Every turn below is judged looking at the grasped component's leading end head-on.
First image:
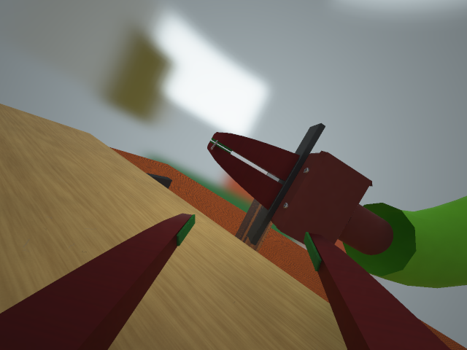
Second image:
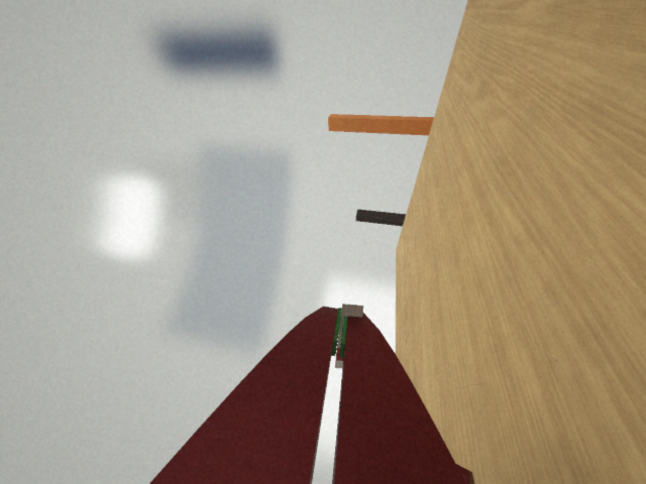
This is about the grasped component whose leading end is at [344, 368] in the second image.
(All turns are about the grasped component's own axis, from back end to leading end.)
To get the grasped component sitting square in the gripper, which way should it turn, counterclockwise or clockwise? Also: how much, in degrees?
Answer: Counterclockwise, 7 degrees
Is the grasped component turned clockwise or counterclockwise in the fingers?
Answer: Clockwise
